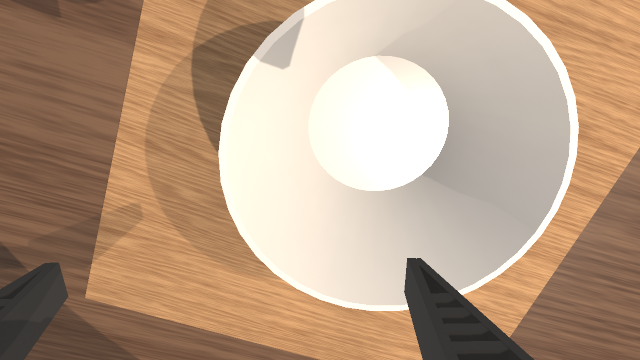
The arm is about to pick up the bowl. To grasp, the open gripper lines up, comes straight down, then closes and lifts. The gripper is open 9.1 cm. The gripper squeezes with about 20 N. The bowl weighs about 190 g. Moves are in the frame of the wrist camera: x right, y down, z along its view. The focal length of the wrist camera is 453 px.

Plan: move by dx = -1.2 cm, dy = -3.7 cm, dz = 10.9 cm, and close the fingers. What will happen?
It swings in the fingers, since they grip too far from its center of mass.

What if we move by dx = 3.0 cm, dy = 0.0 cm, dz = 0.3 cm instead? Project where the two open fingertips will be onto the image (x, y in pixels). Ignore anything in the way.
(180, 277) and (513, 273)
